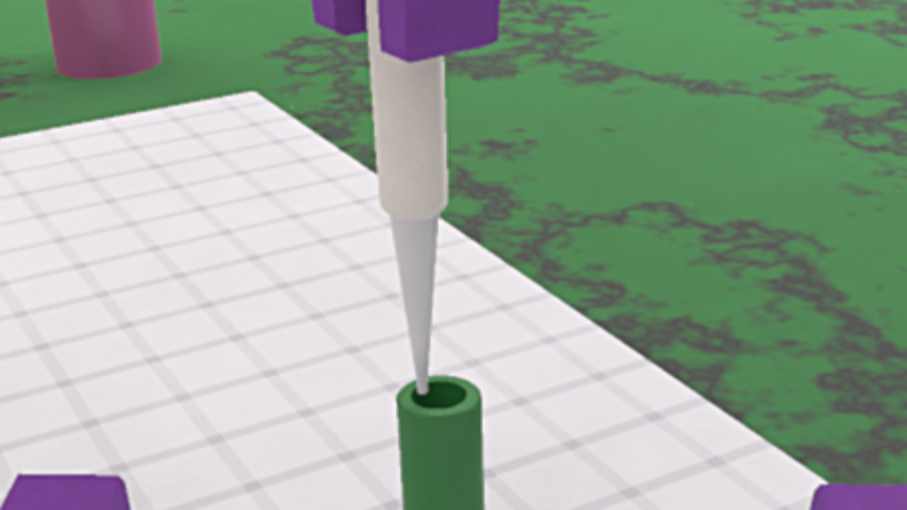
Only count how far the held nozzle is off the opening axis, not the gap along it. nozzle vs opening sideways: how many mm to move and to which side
2.6 mm, right

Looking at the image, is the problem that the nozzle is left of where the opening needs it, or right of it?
It's left of it.

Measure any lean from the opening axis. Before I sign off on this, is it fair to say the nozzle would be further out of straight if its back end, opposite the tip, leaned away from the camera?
No

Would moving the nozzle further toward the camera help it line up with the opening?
No

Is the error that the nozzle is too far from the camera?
No

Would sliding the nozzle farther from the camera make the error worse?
No
